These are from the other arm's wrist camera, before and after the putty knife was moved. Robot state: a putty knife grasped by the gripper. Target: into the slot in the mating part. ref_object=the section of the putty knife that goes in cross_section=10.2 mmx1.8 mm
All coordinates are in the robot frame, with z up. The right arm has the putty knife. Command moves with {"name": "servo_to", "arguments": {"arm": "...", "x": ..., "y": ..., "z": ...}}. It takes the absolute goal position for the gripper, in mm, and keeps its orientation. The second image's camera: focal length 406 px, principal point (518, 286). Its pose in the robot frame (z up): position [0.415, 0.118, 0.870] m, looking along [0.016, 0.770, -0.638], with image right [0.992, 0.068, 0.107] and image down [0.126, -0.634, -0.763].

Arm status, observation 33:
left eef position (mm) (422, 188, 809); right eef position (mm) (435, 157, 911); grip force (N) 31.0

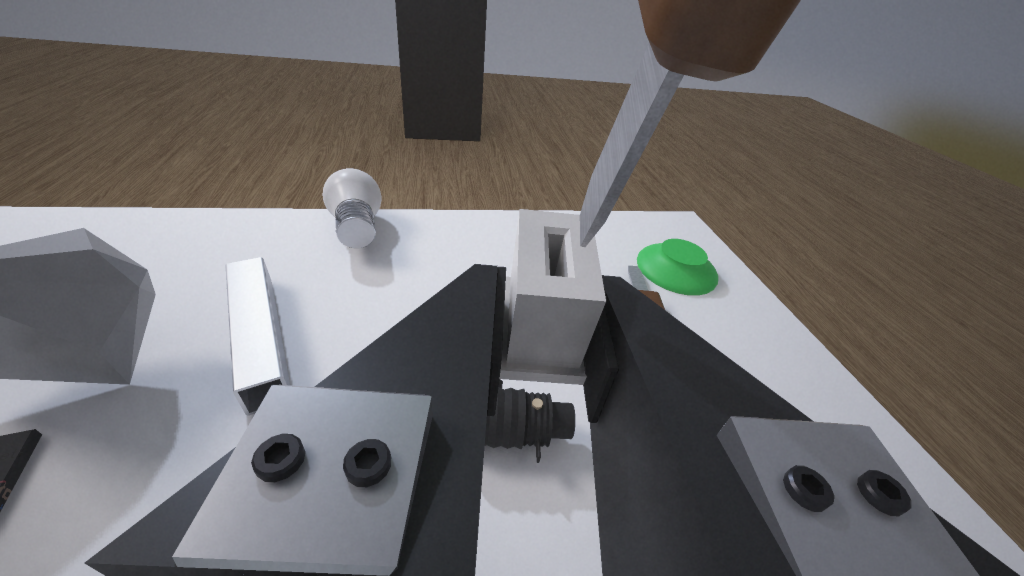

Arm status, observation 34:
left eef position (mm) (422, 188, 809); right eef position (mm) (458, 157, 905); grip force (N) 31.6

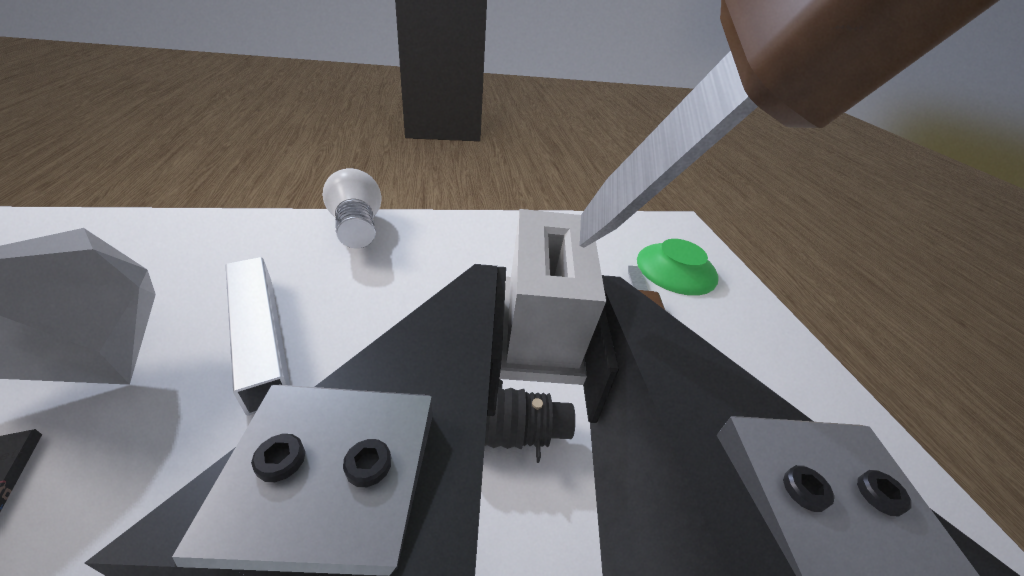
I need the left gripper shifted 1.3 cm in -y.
{"name": "servo_to", "arguments": {"arm": "left", "x": 422, "y": 175, "z": 809}}
